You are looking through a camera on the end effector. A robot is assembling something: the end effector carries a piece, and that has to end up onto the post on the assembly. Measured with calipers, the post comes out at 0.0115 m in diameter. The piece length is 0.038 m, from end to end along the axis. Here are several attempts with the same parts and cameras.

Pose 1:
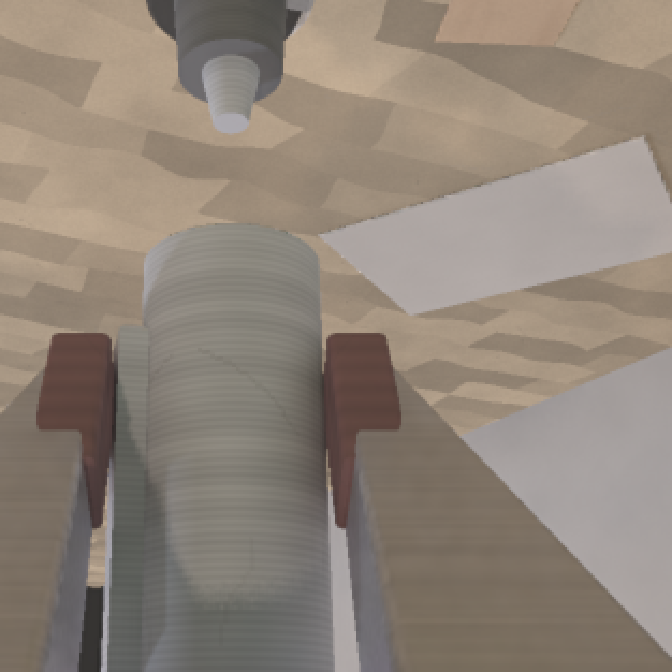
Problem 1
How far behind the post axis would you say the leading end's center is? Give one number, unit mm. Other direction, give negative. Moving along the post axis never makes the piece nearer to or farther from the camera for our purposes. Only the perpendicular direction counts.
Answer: 0.0
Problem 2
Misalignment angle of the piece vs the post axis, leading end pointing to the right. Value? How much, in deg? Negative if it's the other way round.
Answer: 0
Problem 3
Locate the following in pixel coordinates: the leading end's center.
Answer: (231, 264)
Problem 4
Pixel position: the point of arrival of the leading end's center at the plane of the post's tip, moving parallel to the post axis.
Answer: (230, 123)
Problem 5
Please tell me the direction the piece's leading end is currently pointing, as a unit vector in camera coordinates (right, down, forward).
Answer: [0.00, -0.94, 0.34]

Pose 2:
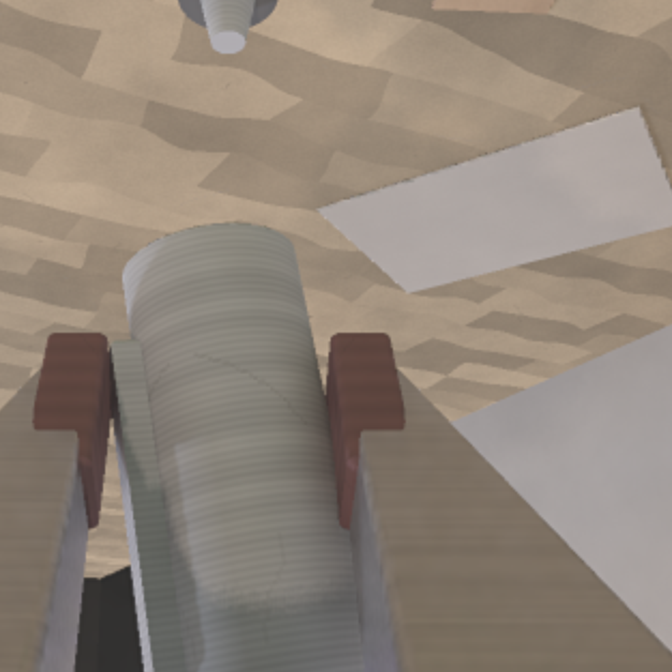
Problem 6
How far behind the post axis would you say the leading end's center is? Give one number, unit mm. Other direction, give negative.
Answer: -0.1
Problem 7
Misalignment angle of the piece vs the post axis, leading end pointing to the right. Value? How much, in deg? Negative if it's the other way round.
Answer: -9
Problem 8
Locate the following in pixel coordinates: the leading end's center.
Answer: (208, 265)
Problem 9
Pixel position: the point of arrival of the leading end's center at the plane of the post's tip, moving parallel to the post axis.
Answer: (209, 42)
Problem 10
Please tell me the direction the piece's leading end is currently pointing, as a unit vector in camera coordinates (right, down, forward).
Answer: [-0.16, -0.93, 0.33]

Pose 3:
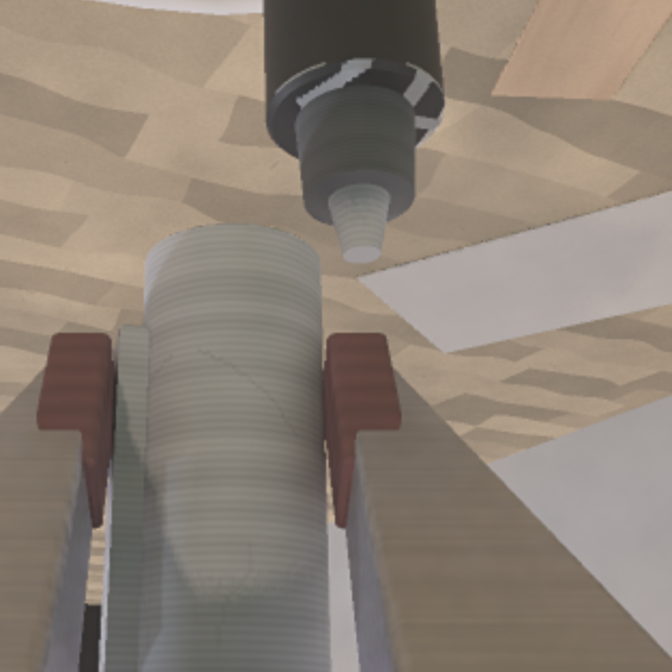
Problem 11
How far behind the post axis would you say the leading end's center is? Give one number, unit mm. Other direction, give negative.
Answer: -1.1
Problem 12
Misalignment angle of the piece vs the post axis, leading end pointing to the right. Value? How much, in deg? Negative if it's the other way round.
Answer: 1
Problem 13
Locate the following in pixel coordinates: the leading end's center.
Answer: (233, 263)
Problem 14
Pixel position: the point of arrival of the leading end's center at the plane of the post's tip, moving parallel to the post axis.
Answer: (232, 254)
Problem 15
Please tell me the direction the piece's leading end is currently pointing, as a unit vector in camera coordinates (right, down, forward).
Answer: [0.01, -0.95, 0.32]
